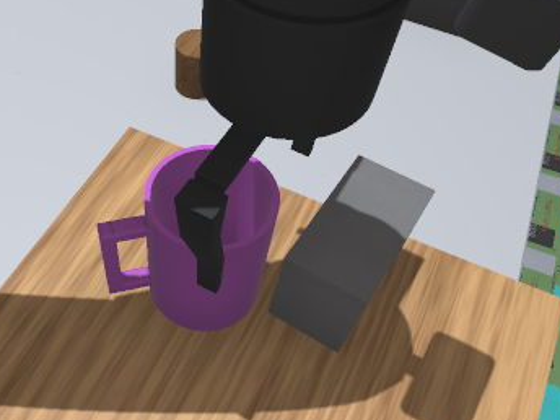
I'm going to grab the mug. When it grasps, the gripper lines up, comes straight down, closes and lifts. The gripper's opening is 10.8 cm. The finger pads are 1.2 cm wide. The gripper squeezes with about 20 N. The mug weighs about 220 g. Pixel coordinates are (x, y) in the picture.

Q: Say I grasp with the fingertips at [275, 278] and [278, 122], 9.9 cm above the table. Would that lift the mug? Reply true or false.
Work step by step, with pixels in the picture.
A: Way in: clear.
Between the pads: nothing. They close 0.5 cm short of it.
Answer: false
